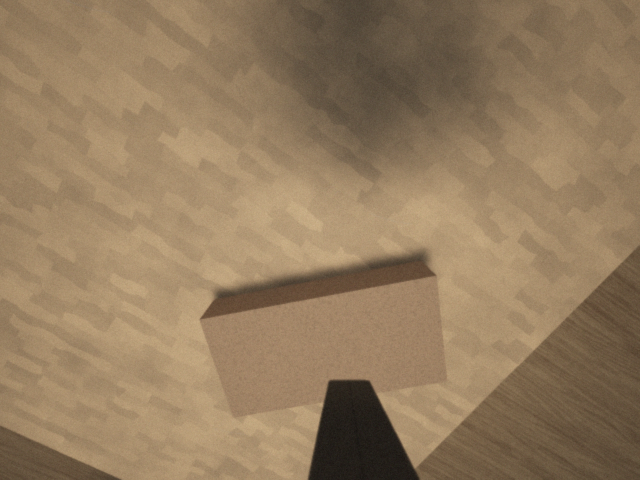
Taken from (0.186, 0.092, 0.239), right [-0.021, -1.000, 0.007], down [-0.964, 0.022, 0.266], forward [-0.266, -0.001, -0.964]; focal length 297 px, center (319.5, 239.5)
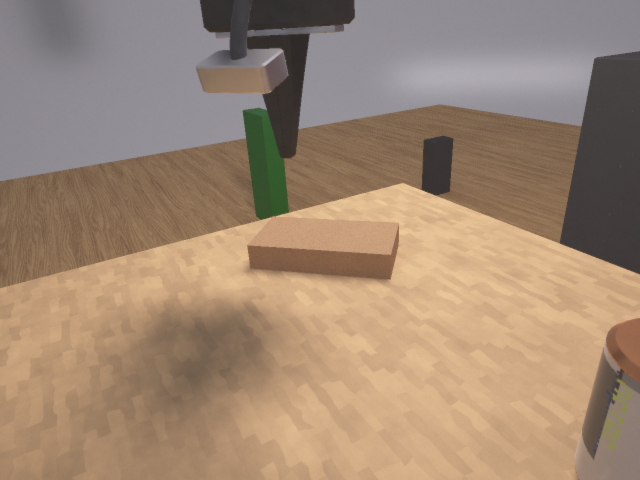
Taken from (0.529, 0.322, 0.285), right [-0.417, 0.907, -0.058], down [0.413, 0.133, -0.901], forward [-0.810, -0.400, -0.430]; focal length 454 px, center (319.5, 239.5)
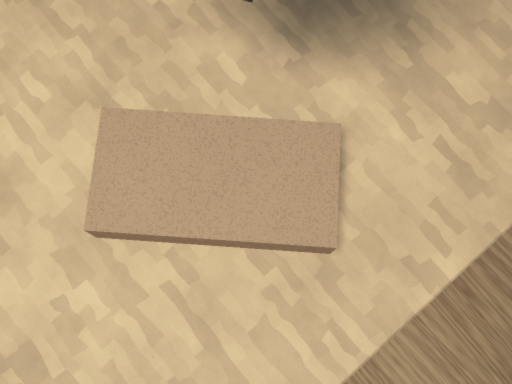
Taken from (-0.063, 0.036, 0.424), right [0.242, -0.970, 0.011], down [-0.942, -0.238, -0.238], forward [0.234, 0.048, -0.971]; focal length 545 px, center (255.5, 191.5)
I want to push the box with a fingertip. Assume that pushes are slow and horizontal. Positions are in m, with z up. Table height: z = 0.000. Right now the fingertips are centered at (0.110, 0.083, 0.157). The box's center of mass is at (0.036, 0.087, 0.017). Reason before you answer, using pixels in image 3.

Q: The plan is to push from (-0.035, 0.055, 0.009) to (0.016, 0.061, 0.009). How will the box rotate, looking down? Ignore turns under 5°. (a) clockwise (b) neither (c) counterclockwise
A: Center of mass: (217, 181)
Path: (235, 282) to (243, 215)
Looking along the push, its line passes 0.023 m right of the center of mass.
Pushing on the right turns it counterclockwise.
Answer: c
